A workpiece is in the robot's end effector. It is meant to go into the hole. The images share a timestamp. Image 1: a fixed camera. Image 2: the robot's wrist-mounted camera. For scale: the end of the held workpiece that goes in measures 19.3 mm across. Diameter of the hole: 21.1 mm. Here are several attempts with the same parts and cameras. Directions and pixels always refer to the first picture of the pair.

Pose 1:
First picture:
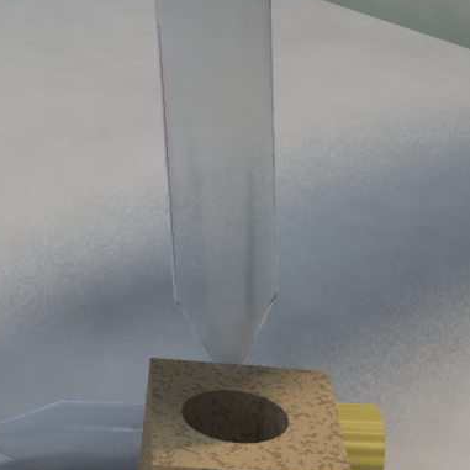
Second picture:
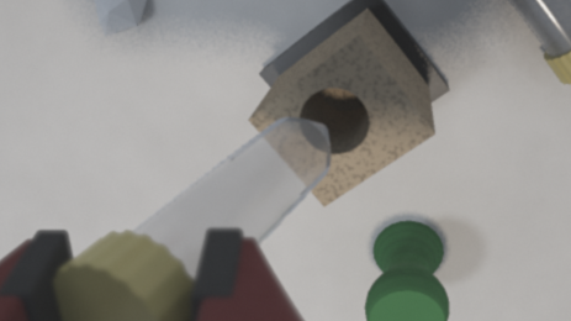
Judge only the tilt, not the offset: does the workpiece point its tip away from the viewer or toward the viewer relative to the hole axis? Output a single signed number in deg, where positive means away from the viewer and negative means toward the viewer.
11.5

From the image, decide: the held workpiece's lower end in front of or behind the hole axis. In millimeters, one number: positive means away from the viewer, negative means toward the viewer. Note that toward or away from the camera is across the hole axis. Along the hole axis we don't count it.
-1.8
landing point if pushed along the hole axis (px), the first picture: (222, 418)
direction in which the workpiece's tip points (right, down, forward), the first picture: [0.04, 0.83, 0.56]

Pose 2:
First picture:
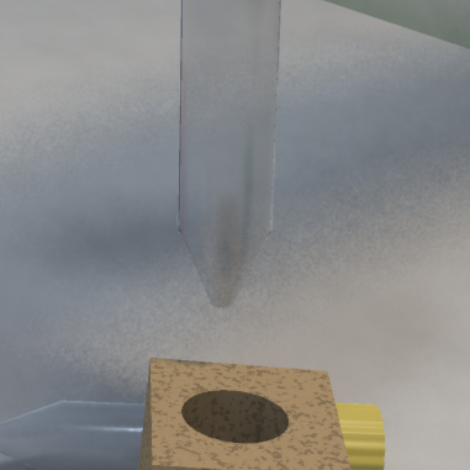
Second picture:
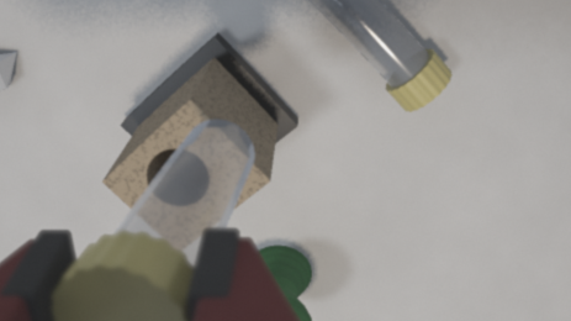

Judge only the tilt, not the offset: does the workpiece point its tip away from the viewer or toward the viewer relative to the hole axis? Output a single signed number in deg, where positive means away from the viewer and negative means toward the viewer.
2.0

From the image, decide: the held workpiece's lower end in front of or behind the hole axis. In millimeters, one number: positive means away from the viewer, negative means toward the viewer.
27.6
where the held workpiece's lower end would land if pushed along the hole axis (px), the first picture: (216, 350)
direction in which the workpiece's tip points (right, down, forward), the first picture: [-0.02, 0.91, 0.42]
